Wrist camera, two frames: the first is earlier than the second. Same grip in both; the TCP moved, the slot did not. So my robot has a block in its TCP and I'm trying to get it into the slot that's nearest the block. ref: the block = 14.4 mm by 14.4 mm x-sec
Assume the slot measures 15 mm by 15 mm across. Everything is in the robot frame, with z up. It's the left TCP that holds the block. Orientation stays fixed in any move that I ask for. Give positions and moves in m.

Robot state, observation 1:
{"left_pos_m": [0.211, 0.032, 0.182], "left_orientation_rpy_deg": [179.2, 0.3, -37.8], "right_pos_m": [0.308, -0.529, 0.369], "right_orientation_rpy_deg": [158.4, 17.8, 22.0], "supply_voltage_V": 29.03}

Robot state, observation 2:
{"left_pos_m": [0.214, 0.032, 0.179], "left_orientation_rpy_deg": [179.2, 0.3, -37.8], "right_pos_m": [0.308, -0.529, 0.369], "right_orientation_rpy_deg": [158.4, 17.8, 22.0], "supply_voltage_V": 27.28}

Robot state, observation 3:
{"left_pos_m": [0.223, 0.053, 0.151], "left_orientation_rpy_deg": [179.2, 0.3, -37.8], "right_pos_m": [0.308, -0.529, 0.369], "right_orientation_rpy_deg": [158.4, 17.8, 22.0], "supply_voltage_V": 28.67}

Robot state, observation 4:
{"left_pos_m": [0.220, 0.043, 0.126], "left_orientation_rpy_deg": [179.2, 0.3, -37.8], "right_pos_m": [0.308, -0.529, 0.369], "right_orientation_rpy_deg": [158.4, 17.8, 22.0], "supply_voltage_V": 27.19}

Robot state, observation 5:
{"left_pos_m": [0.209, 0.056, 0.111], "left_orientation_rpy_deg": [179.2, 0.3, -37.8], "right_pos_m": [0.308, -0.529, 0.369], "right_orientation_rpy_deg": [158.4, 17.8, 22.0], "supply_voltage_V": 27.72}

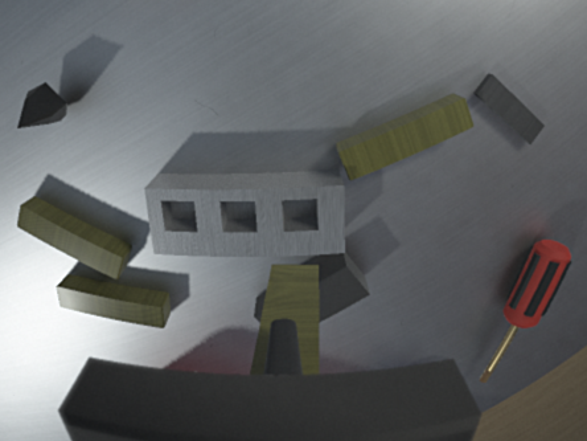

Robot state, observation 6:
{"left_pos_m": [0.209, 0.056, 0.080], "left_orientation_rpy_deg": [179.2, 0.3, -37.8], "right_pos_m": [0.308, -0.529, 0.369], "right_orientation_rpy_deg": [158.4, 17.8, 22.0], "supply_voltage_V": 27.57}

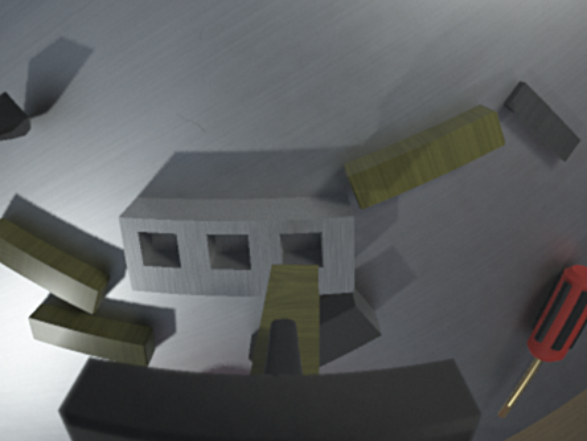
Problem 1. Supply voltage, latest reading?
27.57 V
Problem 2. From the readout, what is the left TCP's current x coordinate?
0.209 m
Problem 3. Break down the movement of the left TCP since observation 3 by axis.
[-0.014, 0.003, -0.071]
